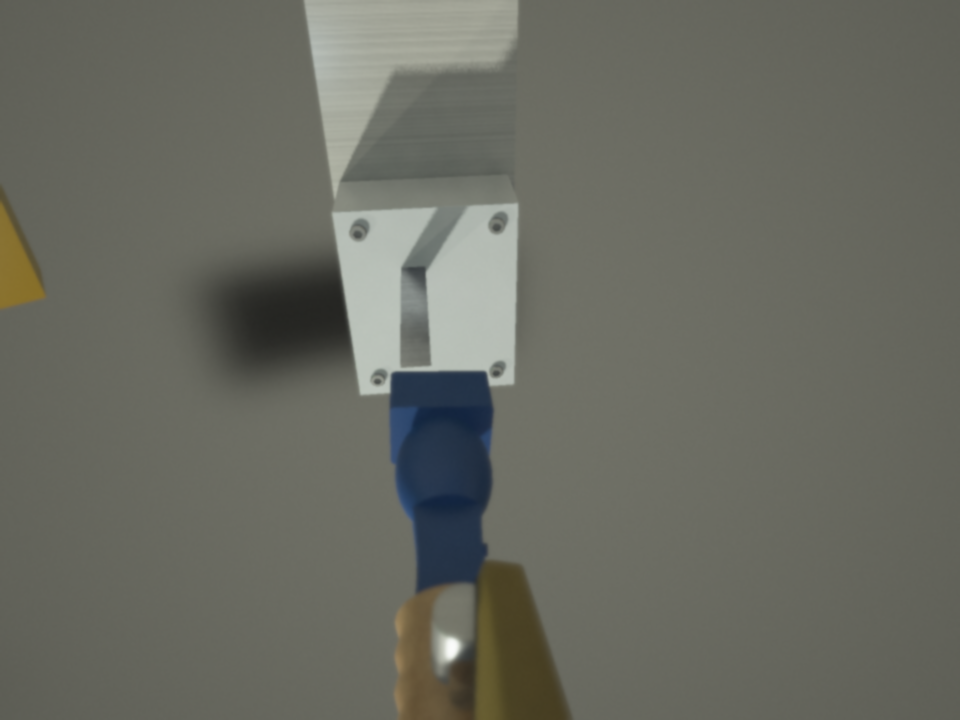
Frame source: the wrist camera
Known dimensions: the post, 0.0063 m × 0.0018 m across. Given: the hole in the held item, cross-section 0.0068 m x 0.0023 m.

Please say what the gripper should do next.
Twist the held item 4° counterclockwise, as seen from its tail end. Shift the held item 4 mm left. Then push it straight on.

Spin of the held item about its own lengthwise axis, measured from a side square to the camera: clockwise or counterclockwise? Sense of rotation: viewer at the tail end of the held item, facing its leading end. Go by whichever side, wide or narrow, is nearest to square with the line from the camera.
clockwise

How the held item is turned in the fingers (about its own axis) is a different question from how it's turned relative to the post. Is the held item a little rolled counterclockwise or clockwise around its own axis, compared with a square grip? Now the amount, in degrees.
counterclockwise, 10°
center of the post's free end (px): [415, 363]
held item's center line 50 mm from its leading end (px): [456, 650]
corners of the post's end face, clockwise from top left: [399, 361], [431, 359], [431, 366], [400, 368]
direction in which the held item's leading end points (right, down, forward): [-0.10, -0.58, 0.81]
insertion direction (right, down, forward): [-0.10, -0.58, 0.81]
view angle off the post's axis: 36°
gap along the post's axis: 11 mm
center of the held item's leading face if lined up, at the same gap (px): [416, 398]
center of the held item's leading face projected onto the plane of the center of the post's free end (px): [436, 363]
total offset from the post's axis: 4 mm
